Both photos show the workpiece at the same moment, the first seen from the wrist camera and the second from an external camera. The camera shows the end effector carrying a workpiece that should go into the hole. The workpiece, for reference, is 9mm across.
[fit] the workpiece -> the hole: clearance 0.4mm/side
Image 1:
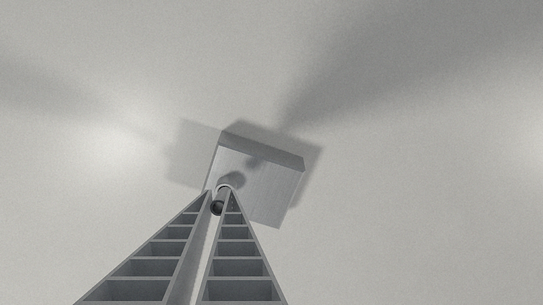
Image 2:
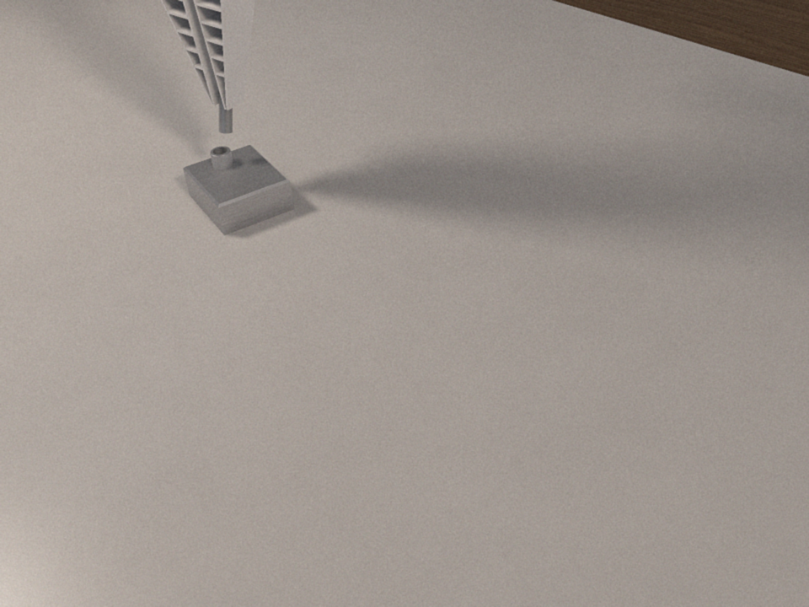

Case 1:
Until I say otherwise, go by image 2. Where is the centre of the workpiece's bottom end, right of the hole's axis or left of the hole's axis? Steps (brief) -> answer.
Tip at (225, 131), hole at (220, 150)
Gap along the axis ≈ 12.3 mm
Pushed straight in, it lands at (229, 147)
Its miss has a component of 9.4 px right
Scale that way ≈ 1.52 px/mm
Offset = 9.4 / 1.52 = 6.2 mm
Answer: Right

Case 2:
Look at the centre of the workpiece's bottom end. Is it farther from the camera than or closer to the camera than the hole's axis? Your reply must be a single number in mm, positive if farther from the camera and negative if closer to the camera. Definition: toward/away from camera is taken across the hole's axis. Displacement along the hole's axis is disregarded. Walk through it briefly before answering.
Image 2: tip at (225, 131), hole at (220, 150)
Image 1: tip at (225, 194), hole at (224, 192)
Let g be the gap along the axis, d the offset away from image 2's camera, and s the offset to the right in image 2
s ≈ 6.2 mm
In image 2 it looks 11.7 mm out along the axis: 0.88 g + 0.47 d = 11.7
In image 1 it looks 0.7 mm across the axis (right is positive): -0.92 d + 0.38 s = 0.7
Solving: g = 12.3 mm, d = 1.8 mm
Answer: 1.8

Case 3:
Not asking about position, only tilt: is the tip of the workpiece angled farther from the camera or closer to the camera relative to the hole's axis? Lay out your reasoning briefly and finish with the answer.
If it were straight, the workpiece would be seen about 63° from end-on
It's seen about 73° from end-on
Its back end leans 73 - 63 = 10° farther from the camera, so its tip points closer to the camera
Answer: Closer
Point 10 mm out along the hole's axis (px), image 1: (222, 200)
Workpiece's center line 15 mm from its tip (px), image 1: (221, 201)
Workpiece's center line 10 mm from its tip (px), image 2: (225, 116)
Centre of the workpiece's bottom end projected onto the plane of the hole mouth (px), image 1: (228, 184)

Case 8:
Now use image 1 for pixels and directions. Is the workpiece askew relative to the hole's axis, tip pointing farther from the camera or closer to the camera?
Farther
